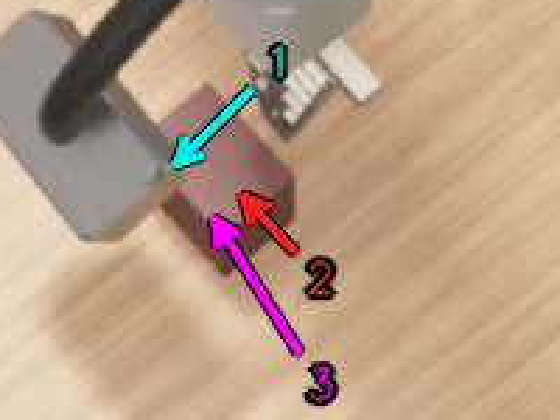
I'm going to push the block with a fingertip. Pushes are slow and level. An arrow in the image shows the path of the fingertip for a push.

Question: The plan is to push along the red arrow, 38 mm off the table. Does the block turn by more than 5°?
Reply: No.
